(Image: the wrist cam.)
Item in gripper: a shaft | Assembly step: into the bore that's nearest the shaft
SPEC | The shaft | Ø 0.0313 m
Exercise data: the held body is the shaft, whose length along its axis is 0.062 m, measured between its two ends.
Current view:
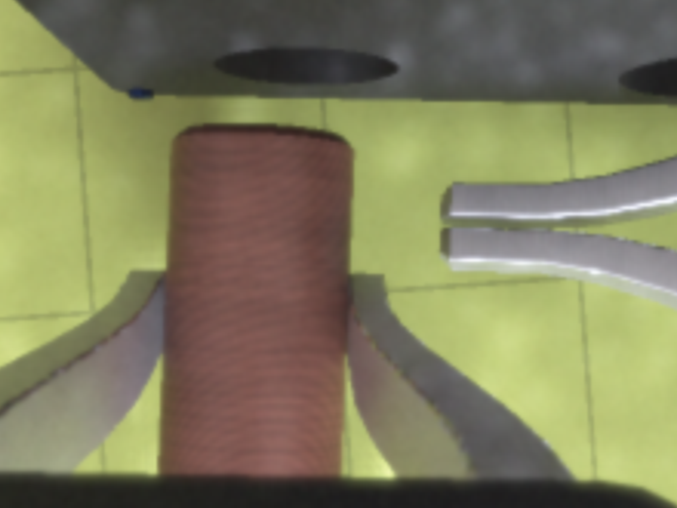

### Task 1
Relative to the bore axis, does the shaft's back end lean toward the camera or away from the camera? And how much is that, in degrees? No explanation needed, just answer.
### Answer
0°
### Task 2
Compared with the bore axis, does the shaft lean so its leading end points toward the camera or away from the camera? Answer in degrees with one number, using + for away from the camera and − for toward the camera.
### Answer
0
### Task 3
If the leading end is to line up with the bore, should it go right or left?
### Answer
Right
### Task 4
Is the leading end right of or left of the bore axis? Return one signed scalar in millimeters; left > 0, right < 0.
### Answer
7
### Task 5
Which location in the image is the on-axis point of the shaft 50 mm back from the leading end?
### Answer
(252, 427)
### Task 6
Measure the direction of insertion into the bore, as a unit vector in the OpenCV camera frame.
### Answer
[0.02, -1.00, 0.01]
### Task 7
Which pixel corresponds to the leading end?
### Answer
(263, 134)
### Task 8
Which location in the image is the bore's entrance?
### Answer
(306, 67)
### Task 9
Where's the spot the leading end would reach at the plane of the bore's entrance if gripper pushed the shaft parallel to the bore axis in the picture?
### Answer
(265, 66)
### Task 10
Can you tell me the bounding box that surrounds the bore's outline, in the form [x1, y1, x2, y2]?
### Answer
[213, 47, 399, 85]
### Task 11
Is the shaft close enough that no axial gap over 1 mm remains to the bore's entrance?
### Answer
No
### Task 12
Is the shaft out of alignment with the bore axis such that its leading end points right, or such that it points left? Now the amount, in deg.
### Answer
Right, 1°
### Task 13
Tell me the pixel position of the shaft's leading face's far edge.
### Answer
(265, 144)
